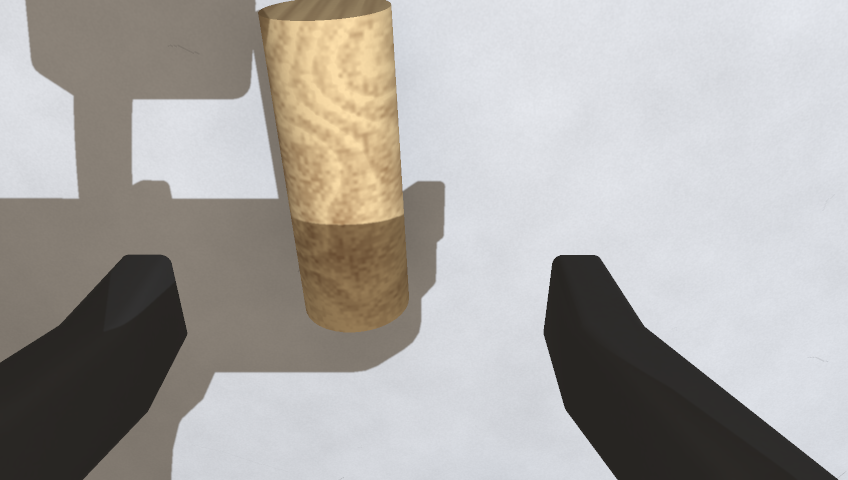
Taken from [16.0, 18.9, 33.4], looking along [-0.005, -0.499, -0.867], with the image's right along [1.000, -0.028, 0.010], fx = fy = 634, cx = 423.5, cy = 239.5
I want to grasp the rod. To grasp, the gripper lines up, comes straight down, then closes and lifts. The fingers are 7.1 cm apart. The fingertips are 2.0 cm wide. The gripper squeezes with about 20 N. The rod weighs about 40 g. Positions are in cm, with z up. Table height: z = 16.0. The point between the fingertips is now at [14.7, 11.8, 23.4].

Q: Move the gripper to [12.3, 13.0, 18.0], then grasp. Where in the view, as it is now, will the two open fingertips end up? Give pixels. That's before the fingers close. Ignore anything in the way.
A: [145, 141] and [421, 142]

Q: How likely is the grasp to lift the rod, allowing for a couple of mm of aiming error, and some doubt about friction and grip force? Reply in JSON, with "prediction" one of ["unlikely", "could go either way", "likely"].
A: {"prediction": "could go either way"}
